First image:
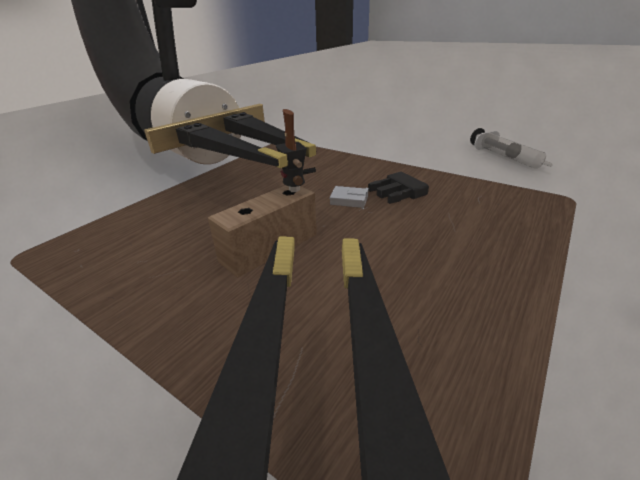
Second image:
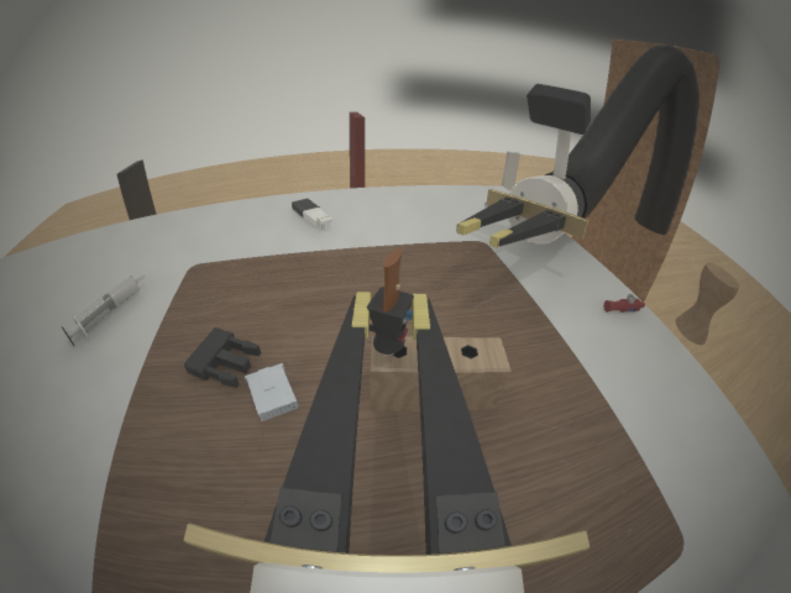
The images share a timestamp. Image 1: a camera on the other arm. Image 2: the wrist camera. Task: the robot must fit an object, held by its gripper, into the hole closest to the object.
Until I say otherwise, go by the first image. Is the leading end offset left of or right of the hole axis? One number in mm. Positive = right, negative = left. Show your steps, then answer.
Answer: Leading end at [294, 190], hole at [289, 192]
Gap along the axis ≈ 0.2 mm
Pushed straight in, it lands at [294, 190]
Its miss has a component of 5.6 px right
Scale that way ≈ 1.44 px/mm
Offset = 5.6 / 1.44 = 3.9 mm
=> 3.9
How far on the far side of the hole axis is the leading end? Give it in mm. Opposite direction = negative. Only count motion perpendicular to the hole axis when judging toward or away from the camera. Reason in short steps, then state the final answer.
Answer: The first image: leading end at [294, 190], hole at [289, 192]
The second image: leading end at [388, 350], hole at [398, 350]
Let g be the gap along the axis, d the offset away from the first image's camera, and s the offset to the right in the first image
s ≈ 3.9 mm
In the first image it looks 1.5 mm out along the axis: 0.9 g + 0.43 d = 1.5
In the second image it looks -0.1 mm out along the axis: 0.68 g - 0.6 d + 0.42 s = -0.1
Solving: g = 0.2 mm, d = 3.1 mm
=> 3.1
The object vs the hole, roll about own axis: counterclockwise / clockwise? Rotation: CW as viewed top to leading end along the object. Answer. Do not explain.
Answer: clockwise
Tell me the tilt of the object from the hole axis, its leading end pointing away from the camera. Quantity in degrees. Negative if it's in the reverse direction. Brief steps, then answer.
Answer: If it were straight, the object would be seen about 65° from end-on
It's seen about 64° from end-on
Its top leans 65 - 64 = 1° closer to the camera, so its leading end points farther from the camera
=> 1
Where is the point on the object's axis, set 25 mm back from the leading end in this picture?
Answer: [291, 155]
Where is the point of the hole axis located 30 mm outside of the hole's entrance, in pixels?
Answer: [285, 150]
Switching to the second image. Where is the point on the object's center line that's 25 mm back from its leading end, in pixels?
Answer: [390, 312]
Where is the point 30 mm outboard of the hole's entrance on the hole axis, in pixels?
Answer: [401, 303]
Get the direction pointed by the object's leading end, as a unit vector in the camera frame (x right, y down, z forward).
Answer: [-0.04, 0.79, 0.61]
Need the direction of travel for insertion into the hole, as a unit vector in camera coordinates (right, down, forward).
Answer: [-0.03, 0.79, 0.61]
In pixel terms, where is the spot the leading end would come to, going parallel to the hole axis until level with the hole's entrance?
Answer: [388, 350]
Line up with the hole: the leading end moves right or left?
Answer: right
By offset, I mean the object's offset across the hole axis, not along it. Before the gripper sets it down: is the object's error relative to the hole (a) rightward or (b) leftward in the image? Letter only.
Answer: b
